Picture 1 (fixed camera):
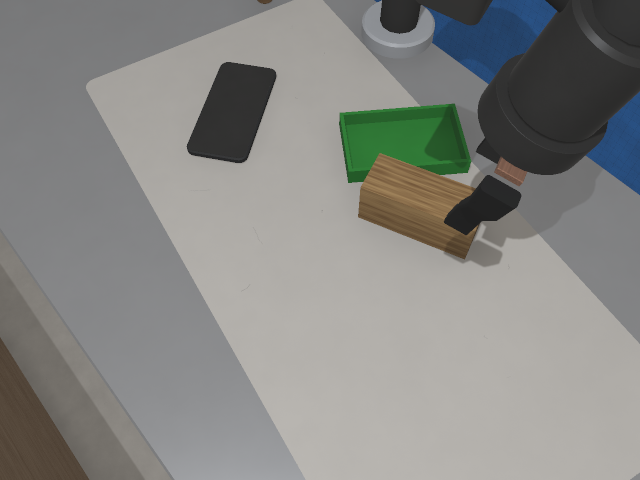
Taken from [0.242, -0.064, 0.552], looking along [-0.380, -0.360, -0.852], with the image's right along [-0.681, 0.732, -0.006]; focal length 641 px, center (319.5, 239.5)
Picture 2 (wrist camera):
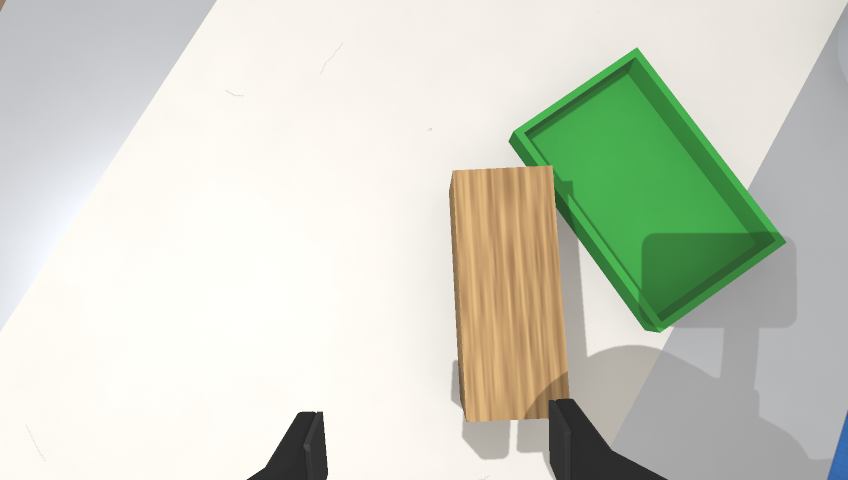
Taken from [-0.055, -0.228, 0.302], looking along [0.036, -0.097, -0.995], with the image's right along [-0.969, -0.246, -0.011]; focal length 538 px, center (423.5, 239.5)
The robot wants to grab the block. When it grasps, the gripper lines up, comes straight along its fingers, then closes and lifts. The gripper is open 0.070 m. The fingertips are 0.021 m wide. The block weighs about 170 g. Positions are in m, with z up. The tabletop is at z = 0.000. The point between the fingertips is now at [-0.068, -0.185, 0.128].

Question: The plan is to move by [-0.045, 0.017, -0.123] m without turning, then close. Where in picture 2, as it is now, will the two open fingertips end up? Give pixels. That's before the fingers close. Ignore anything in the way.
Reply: [442, 433] and [573, 426]

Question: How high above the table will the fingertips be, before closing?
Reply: 0.004 m

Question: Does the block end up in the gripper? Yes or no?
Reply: No

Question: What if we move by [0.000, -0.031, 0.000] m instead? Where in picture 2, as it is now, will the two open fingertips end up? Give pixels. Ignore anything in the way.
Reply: [351, 345] and [570, 334]

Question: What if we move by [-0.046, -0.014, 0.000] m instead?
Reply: [477, 434] and [700, 423]
